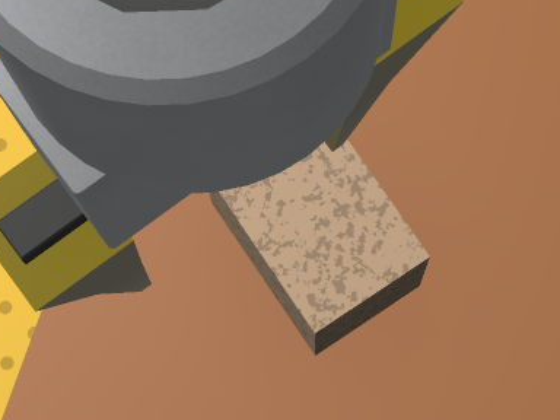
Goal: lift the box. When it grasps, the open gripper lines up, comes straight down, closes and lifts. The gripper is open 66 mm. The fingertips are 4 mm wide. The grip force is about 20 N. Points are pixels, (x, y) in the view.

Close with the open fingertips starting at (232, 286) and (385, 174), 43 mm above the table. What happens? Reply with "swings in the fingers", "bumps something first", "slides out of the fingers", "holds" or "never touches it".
holds
